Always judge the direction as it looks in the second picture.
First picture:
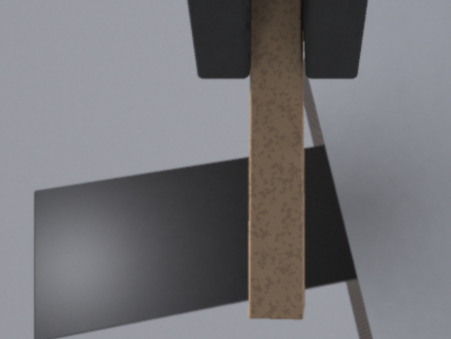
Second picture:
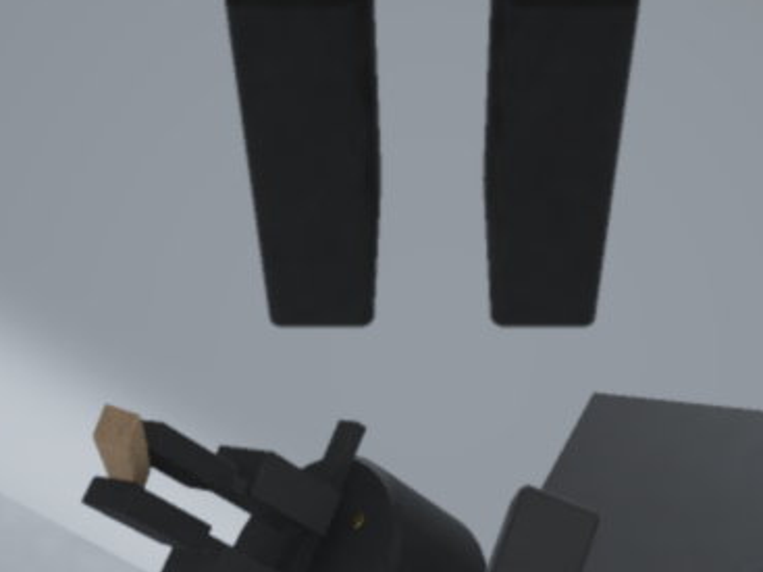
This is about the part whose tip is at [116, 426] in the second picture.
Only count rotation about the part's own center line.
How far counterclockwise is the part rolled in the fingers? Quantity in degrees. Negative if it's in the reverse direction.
5
